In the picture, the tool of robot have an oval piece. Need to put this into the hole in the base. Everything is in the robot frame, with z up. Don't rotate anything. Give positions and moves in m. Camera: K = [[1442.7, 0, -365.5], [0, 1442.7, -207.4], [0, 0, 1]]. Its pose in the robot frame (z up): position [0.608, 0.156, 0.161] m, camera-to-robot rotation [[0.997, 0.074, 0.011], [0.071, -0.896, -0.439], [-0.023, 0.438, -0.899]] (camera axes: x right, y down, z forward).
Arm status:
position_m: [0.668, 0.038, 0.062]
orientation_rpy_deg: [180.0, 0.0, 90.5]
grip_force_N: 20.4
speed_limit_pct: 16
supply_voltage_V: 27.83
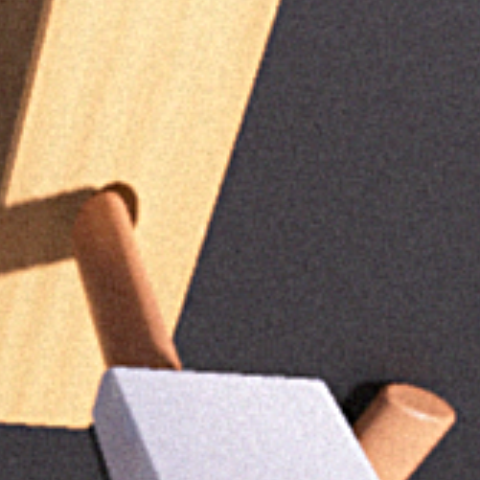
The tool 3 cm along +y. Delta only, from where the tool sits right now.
[0.000, 0.030, 0.000]

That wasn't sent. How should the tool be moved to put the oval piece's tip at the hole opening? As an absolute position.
[0.670, 0.038, 0.060]
